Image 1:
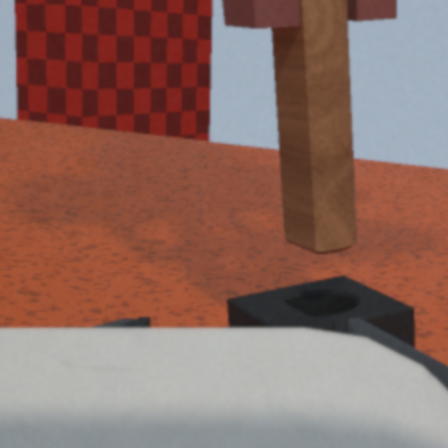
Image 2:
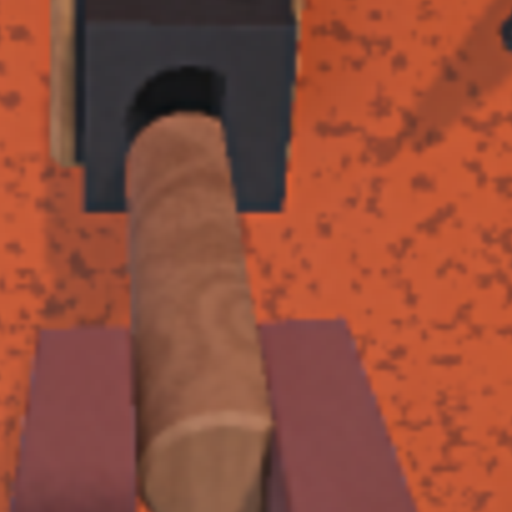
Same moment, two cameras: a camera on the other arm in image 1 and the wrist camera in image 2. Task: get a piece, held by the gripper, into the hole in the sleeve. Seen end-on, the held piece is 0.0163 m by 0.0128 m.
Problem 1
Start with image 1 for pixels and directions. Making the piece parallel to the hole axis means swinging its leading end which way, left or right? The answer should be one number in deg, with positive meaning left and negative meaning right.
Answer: 0
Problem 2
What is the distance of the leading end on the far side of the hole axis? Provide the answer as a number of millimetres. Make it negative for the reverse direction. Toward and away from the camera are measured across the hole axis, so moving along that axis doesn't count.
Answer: 0.5
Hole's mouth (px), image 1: (317, 302)
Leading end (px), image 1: (319, 245)
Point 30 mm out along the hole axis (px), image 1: (310, 164)
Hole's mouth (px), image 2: (188, 123)
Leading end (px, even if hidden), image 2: (185, 164)
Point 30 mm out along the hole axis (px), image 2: (202, 232)
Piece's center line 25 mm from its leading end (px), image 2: (197, 265)
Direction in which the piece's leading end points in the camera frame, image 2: [0.00, -0.42, 0.91]
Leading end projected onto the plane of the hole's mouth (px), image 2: (181, 123)
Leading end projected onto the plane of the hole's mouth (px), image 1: (322, 301)
